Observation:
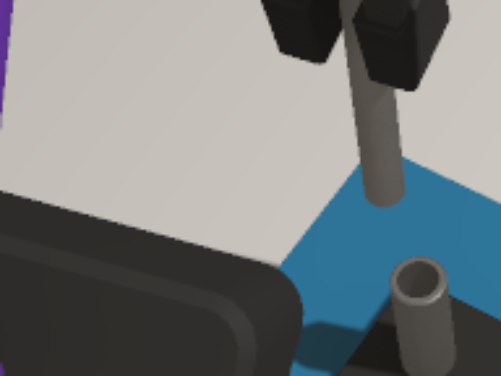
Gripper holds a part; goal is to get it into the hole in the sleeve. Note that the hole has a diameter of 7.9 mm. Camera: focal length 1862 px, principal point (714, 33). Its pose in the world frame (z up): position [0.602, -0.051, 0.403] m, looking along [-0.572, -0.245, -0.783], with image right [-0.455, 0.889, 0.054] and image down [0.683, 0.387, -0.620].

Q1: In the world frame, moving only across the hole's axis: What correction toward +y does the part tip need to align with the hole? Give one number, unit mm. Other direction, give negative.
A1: 6
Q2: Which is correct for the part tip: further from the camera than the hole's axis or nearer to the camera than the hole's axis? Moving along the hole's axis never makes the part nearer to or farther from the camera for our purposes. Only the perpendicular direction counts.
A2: further
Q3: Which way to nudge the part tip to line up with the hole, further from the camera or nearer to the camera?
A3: nearer
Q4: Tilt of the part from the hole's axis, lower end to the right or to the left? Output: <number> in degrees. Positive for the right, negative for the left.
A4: -1
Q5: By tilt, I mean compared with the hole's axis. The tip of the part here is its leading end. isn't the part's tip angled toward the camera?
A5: yes
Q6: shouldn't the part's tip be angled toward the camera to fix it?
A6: no
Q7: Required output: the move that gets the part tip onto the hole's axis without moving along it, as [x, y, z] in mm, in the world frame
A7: [1.2, 5.7, 0.0]
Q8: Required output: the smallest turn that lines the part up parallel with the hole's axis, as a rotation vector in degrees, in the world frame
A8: [0, 2, 0]
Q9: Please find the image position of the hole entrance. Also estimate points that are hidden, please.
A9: (418, 279)
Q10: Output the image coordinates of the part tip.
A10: (384, 190)
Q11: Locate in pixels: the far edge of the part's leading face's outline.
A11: (382, 174)
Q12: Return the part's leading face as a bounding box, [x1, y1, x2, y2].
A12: [364, 174, 405, 207]
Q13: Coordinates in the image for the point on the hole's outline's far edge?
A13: (415, 261)
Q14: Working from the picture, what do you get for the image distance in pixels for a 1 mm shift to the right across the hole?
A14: 5.5
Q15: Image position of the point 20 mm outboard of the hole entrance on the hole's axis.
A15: (410, 221)
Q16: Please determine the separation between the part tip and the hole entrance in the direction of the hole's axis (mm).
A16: 24 mm
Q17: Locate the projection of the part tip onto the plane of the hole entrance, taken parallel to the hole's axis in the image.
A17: (395, 262)
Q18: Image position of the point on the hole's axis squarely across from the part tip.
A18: (408, 208)
